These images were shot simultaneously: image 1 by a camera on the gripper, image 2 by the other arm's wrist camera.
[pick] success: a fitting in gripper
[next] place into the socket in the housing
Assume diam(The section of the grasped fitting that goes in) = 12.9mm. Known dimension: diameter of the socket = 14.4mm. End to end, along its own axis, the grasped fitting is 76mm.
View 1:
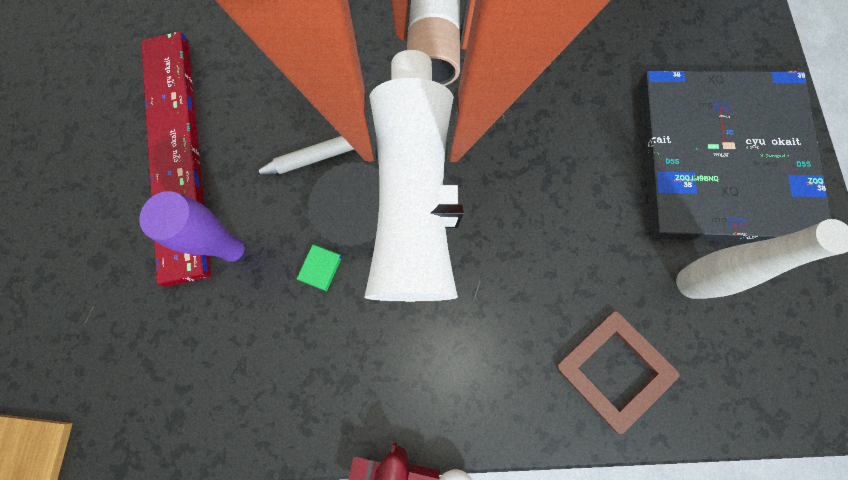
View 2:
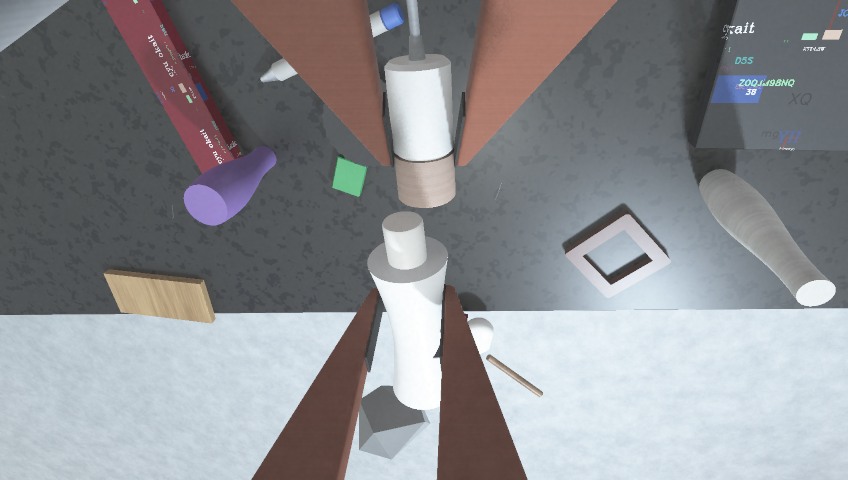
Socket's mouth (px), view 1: (432, 72)
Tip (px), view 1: (411, 61)
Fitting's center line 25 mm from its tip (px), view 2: (411, 283)
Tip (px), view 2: (402, 221)
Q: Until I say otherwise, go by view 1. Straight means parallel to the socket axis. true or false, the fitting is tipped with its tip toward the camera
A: true
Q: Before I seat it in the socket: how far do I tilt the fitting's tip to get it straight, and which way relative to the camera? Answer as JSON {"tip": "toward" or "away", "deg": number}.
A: {"tip": "away", "deg": 2}
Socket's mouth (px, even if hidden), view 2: (427, 195)
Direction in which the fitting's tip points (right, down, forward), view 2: [-0.10, -0.83, -0.55]
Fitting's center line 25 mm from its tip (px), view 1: (411, 133)
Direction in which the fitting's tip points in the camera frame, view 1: [0.00, -0.98, 0.21]
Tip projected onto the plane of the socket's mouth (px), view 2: (401, 211)
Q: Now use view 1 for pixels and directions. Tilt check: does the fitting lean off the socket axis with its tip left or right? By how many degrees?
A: 1° left
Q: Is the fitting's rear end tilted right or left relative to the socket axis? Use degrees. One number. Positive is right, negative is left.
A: 1
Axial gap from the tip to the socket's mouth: 3.5 mm
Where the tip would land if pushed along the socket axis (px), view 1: (411, 52)
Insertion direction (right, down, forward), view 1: [0.02, -0.97, 0.25]
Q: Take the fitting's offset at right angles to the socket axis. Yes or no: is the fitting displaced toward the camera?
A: Yes
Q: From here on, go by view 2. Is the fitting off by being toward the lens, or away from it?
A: Toward the lens, 9.6 mm.
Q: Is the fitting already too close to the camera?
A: Yes
